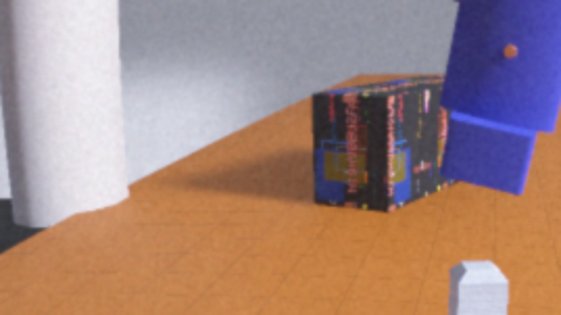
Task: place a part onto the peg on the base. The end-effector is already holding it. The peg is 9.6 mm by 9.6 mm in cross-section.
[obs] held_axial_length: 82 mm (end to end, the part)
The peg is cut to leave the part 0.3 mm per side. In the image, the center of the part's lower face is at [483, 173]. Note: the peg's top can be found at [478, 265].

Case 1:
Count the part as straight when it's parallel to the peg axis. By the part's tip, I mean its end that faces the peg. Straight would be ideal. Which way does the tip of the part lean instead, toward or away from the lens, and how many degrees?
Away from the lens, 8°
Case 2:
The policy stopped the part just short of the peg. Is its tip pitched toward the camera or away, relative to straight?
Its tip is pitched away from the camera.
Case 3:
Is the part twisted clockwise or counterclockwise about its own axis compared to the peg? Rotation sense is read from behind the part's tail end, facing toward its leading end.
Clockwise
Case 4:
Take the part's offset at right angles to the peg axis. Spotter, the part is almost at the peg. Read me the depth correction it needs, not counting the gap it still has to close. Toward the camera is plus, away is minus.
-5 mm
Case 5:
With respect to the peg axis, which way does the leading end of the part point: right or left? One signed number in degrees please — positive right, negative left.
-11
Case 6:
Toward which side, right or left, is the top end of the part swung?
right
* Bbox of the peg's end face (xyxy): [461, 261, 496, 270]
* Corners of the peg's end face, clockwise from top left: [461, 261], [489, 261], [496, 269], [467, 270]
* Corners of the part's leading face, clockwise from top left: [449, 153], [526, 171], [521, 196], [437, 176]
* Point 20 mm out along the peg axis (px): [481, 164]
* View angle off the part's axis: 72°
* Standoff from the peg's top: 19 mm
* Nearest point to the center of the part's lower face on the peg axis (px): [481, 168]
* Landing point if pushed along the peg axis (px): [480, 273]
